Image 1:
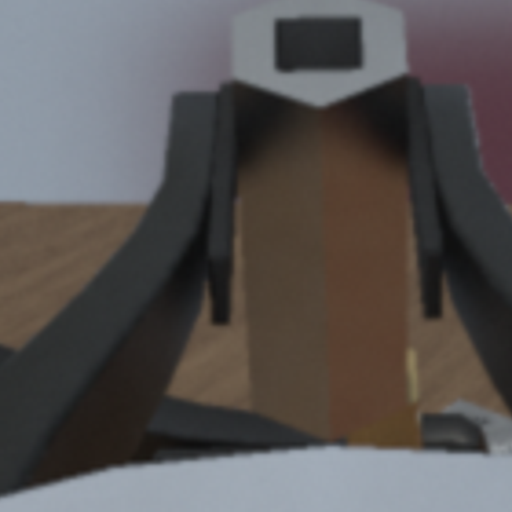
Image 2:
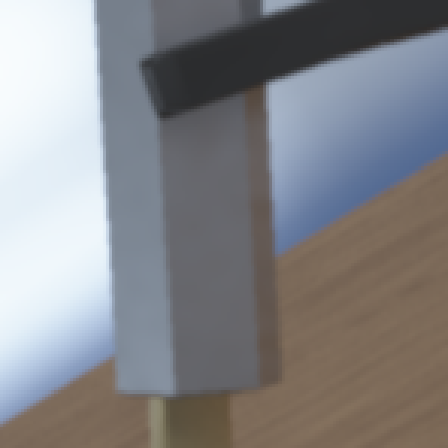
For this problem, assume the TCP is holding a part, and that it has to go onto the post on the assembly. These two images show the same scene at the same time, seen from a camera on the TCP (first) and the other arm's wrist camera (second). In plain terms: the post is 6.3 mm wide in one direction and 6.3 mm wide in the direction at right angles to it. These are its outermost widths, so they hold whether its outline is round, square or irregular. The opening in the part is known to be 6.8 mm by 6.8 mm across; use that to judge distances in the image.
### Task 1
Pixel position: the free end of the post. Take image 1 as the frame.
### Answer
(378, 378)

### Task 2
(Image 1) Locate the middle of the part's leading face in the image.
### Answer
(328, 378)

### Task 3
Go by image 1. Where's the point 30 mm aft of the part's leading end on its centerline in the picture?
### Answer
(320, 105)

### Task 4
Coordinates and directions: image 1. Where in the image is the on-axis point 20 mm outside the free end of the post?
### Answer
(361, 203)

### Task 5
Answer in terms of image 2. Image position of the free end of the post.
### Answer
(188, 389)

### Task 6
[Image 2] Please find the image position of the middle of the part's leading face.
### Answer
(200, 389)

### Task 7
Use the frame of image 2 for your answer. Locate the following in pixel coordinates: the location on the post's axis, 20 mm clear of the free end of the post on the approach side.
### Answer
(179, 167)

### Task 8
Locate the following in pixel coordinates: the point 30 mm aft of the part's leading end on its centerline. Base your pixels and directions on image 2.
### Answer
(181, 47)

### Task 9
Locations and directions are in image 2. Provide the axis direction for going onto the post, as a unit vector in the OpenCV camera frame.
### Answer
[0.04, 0.98, 0.18]

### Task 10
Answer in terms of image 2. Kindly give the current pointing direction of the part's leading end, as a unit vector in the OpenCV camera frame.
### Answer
[0.06, 0.99, 0.12]

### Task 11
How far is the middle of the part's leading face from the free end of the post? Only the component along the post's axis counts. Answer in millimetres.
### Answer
0.5 mm

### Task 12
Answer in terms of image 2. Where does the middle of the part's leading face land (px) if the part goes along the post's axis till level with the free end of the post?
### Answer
(200, 395)

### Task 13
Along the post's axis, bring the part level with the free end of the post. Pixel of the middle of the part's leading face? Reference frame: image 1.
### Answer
(329, 383)

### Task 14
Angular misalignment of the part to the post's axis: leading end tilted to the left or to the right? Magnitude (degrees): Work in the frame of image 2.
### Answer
Right, 1 degree

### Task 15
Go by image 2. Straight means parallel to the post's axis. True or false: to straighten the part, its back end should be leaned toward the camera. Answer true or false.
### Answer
true

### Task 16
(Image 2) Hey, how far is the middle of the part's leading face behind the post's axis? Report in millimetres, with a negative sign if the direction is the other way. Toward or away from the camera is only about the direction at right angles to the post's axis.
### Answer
-4.1

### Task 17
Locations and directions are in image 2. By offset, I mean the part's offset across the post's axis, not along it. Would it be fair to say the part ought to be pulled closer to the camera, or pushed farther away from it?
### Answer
pushed
